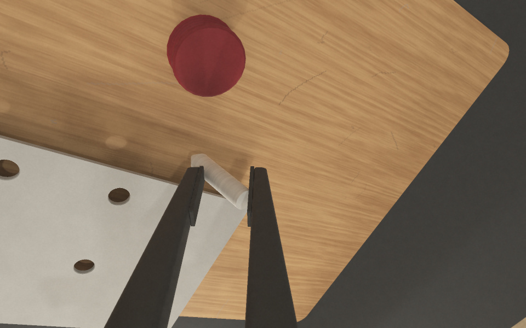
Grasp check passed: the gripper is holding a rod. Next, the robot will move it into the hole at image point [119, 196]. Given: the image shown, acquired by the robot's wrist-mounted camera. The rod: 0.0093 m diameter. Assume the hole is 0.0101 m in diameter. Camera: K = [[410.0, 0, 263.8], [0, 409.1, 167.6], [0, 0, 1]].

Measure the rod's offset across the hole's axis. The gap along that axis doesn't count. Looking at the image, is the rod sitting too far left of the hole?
No
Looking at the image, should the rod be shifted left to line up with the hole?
Yes
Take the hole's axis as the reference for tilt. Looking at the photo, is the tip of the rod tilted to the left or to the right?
To the left.
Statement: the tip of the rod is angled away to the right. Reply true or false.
false
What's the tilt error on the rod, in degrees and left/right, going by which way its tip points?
21° left
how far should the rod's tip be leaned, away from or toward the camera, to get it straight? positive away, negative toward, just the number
+2°
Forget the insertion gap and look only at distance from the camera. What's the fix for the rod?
Move it away from the camera.
